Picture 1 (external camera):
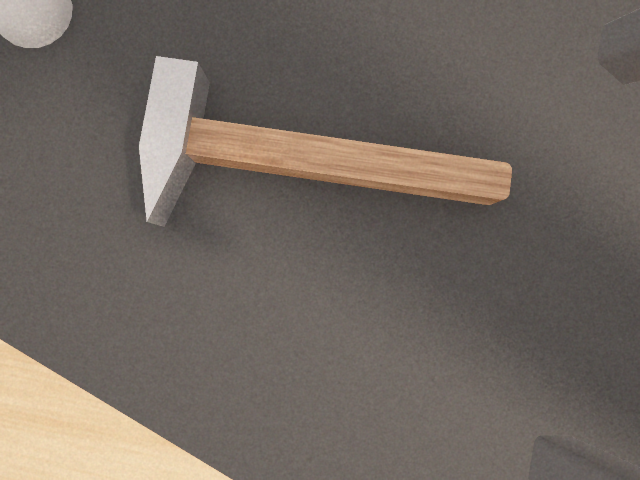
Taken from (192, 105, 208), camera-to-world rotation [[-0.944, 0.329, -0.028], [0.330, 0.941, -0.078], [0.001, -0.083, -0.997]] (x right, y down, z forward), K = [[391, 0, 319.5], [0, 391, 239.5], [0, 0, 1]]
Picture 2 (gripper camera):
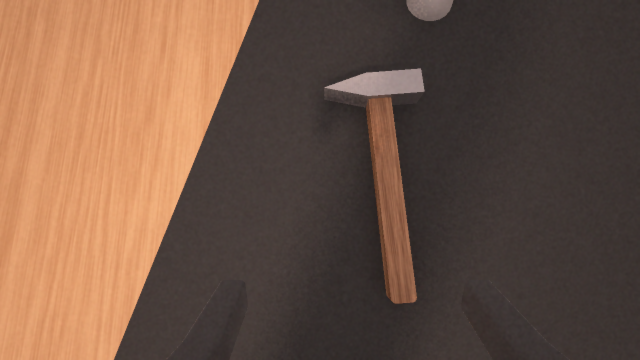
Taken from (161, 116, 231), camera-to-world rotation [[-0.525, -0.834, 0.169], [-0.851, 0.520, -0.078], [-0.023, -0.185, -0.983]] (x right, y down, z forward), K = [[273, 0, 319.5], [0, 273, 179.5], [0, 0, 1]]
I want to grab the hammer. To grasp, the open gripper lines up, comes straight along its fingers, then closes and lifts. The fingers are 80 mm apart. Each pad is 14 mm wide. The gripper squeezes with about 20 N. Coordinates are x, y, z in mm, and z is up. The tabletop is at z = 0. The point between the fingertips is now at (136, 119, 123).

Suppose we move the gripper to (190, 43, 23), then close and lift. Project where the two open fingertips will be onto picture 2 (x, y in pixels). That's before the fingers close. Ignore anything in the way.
(334, 149) and (436, 148)

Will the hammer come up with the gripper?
No
